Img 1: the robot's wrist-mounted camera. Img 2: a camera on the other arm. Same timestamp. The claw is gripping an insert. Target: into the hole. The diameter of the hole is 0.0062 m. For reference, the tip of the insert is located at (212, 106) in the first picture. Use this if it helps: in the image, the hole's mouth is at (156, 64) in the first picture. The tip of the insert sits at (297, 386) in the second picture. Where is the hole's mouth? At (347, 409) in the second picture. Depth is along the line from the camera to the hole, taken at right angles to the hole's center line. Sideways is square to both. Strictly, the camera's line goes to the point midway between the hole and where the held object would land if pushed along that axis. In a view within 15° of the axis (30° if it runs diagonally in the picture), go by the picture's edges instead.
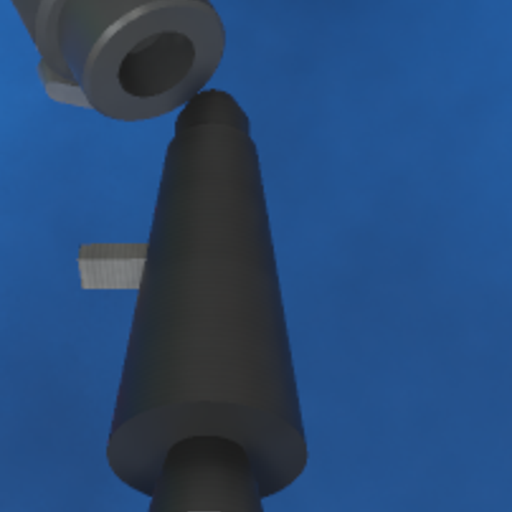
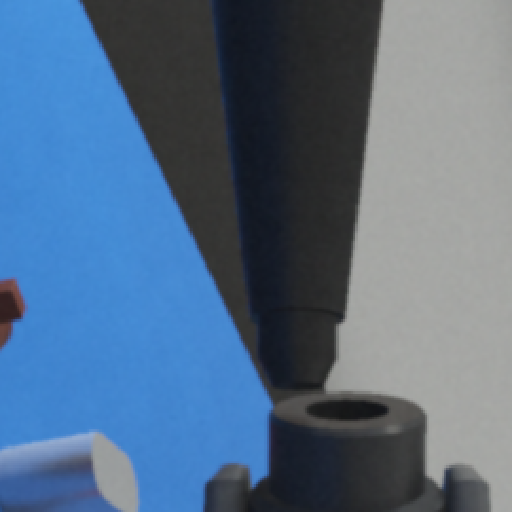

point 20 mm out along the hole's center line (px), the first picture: (268, 255)
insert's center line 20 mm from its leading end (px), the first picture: (209, 320)
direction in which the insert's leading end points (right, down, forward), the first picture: [0.04, -0.86, 0.51]
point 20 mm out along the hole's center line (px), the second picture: (348, 131)
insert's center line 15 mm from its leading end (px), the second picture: (297, 181)
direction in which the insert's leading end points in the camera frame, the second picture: [0.01, 0.98, -0.22]
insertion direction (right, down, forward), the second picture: [0.00, 0.98, 0.20]
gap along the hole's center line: 2.5 mm
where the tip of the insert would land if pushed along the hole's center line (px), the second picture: (297, 421)
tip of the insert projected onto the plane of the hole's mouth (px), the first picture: (199, 83)
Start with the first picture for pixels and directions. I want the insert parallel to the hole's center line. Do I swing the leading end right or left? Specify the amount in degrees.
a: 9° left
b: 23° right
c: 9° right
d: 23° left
d
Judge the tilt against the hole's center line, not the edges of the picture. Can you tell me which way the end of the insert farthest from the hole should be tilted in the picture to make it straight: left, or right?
Right
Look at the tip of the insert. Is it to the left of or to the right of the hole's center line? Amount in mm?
right, 2.0 mm
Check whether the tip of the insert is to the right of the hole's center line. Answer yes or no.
yes
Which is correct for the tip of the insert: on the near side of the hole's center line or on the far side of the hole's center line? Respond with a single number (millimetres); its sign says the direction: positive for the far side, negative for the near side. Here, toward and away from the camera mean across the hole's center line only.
4.4
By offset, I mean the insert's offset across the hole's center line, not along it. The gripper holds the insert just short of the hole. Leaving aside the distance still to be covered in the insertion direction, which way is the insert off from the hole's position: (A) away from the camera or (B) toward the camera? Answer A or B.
A
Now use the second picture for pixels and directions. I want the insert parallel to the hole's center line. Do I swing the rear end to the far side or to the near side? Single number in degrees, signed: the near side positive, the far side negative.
24
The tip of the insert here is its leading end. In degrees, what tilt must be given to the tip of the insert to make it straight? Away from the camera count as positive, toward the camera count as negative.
+24°
